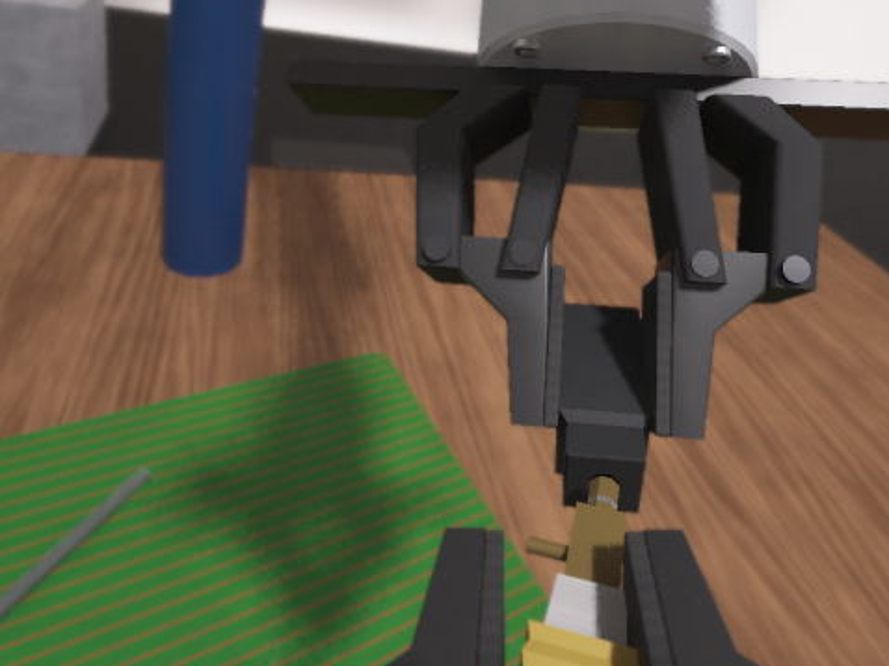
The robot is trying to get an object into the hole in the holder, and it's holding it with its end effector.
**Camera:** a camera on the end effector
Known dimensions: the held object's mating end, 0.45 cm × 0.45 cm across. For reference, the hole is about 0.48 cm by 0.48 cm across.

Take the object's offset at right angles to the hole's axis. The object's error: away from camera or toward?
Toward the camera.
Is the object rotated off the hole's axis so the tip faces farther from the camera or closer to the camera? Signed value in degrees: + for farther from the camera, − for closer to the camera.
1
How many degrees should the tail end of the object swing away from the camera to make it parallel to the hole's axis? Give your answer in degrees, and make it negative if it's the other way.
1
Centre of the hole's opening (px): [603, 485]
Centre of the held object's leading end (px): [604, 486]
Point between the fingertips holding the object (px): [562, 593]
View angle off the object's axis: 50°
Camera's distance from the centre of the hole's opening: 12.5 cm
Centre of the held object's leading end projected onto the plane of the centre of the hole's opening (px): [603, 471]
